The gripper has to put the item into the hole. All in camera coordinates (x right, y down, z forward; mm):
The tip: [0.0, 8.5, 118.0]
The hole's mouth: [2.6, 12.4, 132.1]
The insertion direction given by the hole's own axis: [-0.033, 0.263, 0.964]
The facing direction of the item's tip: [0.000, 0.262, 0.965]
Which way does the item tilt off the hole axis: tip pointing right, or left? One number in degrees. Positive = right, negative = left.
2
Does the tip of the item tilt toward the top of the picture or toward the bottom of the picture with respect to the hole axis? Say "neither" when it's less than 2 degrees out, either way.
neither
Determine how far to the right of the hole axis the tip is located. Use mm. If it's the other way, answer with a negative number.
-3.1
